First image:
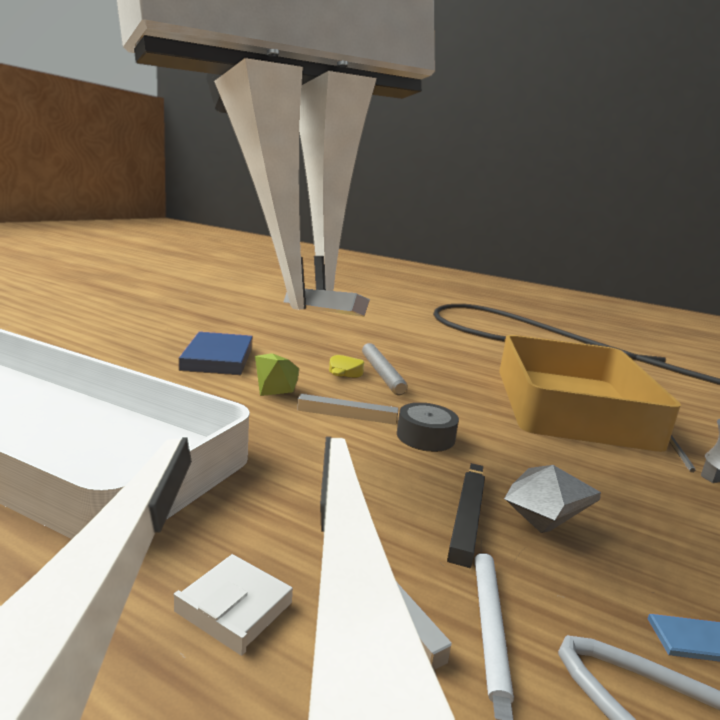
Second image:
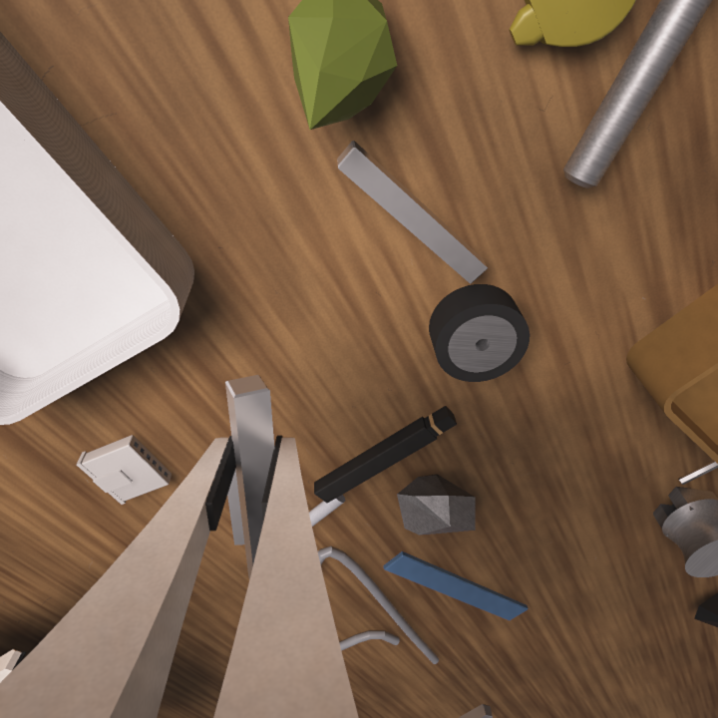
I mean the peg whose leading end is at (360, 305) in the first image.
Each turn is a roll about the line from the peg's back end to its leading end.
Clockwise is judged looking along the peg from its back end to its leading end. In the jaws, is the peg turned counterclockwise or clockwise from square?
counterclockwise

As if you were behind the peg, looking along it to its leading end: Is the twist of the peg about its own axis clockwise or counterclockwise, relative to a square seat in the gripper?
counterclockwise

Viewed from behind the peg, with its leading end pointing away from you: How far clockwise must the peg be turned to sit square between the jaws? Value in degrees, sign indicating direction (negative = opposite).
25
